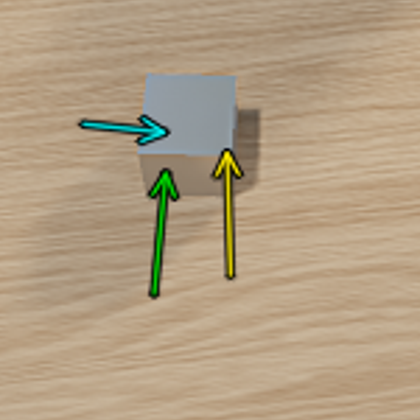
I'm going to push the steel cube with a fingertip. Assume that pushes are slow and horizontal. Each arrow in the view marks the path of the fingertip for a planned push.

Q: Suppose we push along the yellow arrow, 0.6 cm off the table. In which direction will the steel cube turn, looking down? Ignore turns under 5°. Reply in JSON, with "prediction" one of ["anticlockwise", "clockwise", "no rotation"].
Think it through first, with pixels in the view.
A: The push goes from [230, 276] to [227, 153].
In the view, it goes mostly up.
The center of mass is at [190, 135]. Projected to the push's height, it's at [191, 147].
The push's line passes right of the center of mass.
Pushing up, right of the center of mass, turns it counterclockwise.
Answer: {"prediction": "anticlockwise"}
